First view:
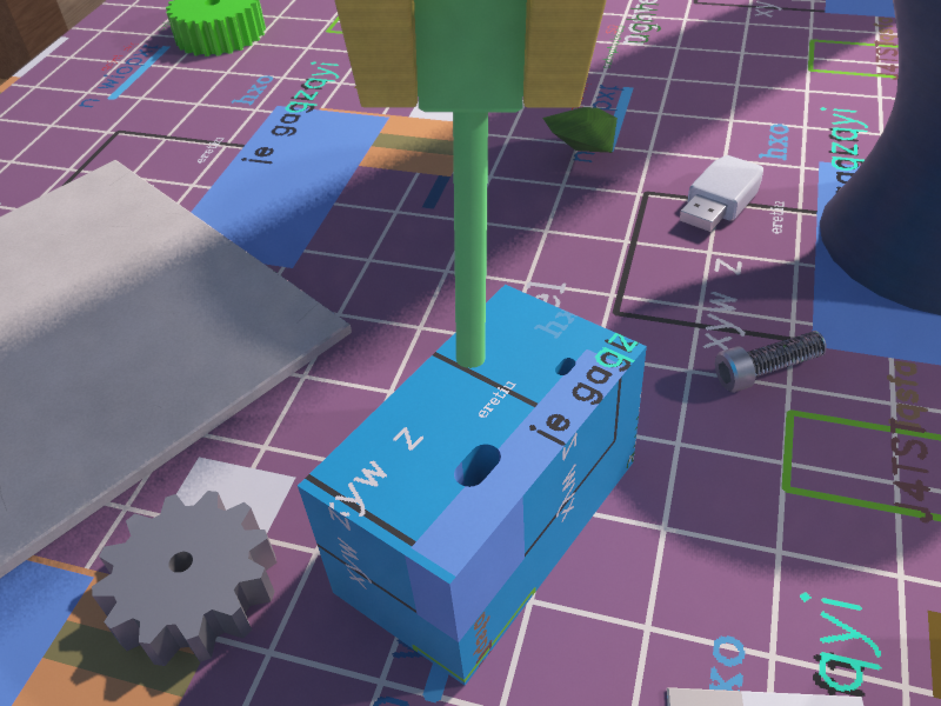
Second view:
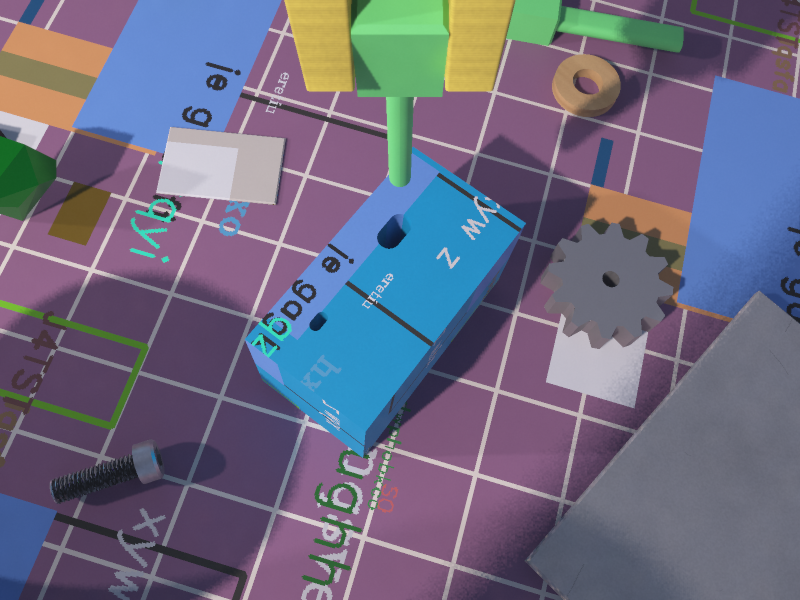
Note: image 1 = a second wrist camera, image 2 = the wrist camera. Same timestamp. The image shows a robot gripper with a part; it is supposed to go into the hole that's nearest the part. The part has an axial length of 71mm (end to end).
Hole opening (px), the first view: (477, 465)
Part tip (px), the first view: (470, 349)
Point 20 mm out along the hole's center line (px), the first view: (472, 403)
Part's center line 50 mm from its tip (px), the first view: (470, 89)
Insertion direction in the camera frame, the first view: [0.06, 0.70, 0.71]
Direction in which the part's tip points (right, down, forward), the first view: [0.00, 0.79, 0.62]
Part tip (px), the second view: (399, 166)
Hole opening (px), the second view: (394, 231)
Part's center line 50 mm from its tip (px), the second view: (399, 58)
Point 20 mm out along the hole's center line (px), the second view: (398, 198)
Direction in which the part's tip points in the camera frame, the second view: [0.00, 0.22, 0.98]
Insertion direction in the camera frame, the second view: [-0.06, 0.35, 0.94]
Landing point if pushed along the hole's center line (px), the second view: (392, 229)
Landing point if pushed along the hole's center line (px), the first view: (480, 466)
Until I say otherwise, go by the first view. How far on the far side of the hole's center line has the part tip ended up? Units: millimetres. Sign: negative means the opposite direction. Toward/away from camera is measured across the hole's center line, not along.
-0.5
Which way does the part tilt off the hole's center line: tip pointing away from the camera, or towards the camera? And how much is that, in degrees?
Towards, 7°
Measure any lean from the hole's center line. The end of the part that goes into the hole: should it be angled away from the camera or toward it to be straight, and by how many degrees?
Away from the camera, 7°
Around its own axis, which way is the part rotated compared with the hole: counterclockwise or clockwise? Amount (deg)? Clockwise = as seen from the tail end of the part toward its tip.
Counterclockwise, 37°
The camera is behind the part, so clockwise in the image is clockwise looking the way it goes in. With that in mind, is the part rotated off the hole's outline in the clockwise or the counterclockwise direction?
It's rotated off in the counterclockwise direction.
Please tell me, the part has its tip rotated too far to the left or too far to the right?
Too far to the left.
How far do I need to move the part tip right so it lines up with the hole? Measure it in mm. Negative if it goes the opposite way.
-0.6
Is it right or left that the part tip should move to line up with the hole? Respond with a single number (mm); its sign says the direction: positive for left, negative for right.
0.6
